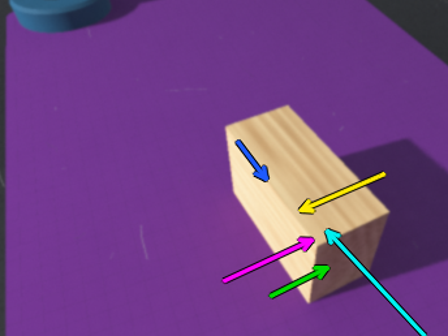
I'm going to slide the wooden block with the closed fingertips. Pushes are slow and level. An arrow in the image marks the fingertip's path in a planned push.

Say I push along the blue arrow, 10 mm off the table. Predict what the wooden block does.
It slides along with almost no turn.
